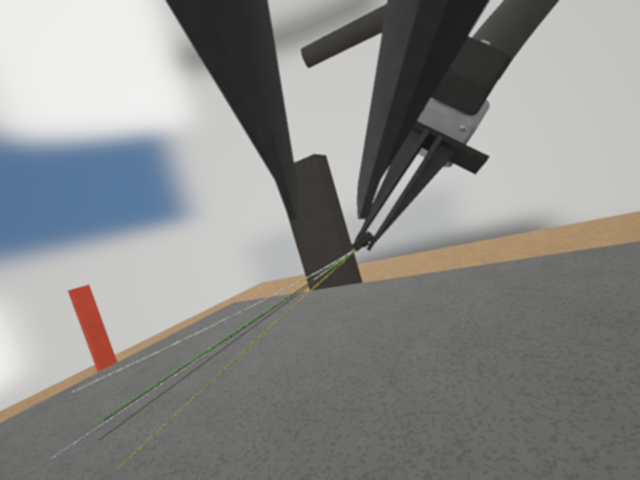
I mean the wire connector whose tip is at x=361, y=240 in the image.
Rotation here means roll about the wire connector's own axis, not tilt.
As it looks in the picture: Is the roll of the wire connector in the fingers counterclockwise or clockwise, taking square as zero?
clockwise
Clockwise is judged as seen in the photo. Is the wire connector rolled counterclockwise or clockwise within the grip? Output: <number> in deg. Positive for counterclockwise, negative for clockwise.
-19
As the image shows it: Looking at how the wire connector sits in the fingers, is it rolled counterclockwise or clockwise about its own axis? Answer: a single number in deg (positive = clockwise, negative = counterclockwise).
19
